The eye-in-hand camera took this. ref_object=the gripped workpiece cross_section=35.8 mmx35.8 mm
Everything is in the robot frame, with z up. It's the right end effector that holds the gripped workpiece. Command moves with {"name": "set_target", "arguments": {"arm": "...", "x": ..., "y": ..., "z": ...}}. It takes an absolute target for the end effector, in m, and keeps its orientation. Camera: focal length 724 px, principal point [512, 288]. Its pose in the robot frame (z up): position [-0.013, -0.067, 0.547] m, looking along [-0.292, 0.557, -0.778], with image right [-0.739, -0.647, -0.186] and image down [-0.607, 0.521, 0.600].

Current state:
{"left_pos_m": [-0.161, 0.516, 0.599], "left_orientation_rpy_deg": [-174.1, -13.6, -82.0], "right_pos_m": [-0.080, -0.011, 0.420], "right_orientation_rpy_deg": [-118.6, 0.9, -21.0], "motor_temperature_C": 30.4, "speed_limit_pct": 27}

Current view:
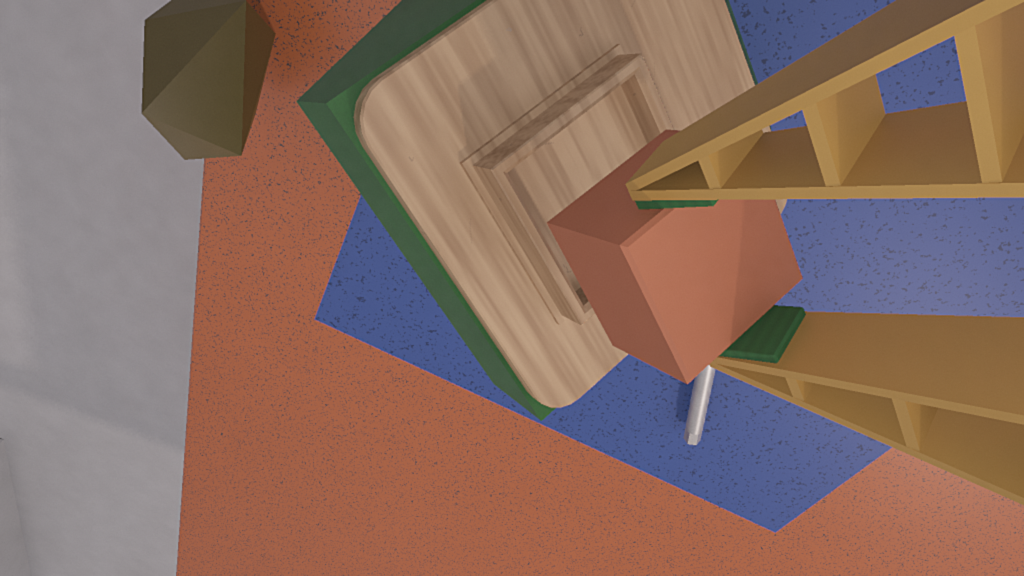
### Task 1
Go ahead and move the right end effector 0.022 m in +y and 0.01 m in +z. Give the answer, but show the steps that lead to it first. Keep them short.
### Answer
Now at [-0.080, -0.011, 0.420]
Move by [0.000, 0.022, 0.010]
x: -0.080 + 0.000 = -0.080
y: -0.011 + 0.022 = 0.011
z: 0.420 + 0.010 = 0.430
Answer: {"name": "set_target", "arguments": {"arm": "right", "x": -0.080, "y": 0.011, "z": 0.430}}

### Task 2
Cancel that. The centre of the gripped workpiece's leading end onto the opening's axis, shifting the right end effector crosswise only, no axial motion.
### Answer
{"name": "set_target", "arguments": {"arm": "right", "x": -0.082, "y": -0.019, "z": 0.412}}
